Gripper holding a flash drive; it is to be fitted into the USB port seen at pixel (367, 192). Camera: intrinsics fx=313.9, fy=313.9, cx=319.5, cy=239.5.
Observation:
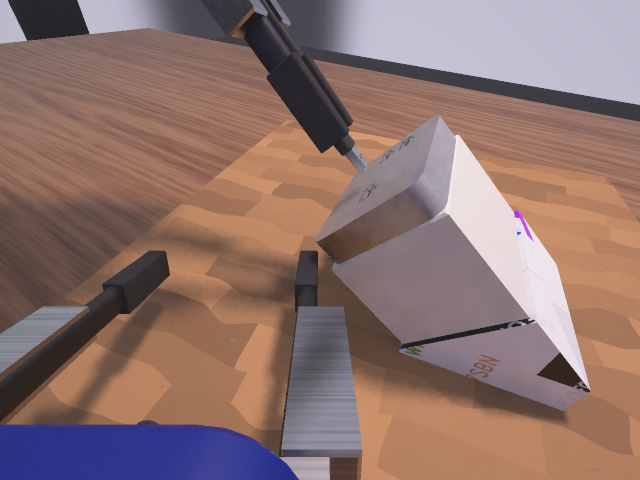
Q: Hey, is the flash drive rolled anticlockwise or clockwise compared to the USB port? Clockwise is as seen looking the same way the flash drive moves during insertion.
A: Anticlockwise
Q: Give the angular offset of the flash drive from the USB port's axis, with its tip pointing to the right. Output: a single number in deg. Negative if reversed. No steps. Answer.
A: 0
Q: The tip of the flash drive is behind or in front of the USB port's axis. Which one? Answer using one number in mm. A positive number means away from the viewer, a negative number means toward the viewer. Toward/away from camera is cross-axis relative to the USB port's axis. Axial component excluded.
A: 13.9
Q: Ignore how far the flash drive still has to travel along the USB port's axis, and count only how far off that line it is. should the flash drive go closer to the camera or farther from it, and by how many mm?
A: closer to the camera, 13.9 mm
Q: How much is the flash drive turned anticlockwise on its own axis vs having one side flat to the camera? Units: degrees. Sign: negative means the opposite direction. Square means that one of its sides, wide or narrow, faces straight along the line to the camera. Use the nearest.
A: -12
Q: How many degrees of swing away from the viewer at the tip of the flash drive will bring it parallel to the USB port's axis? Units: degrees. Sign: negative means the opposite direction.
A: 0
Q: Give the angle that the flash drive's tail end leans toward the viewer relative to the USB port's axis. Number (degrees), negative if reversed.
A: 0
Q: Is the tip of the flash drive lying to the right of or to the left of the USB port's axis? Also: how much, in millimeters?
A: Right, 6.6 mm
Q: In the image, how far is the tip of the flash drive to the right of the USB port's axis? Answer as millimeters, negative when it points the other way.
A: 6.6
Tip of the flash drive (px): [364, 167]
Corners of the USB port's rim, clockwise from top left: [366, 188], [374, 183], [367, 196], [359, 202]
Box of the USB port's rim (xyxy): [359, 183, 374, 202]
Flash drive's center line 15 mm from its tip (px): [345, 144]
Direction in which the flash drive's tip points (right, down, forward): [0.67, 0.70, 0.25]
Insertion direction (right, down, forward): [0.67, 0.70, 0.25]
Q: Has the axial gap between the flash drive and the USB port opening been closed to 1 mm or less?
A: No
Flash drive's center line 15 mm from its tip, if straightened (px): [345, 144]
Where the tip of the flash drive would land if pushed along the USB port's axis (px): [373, 178]
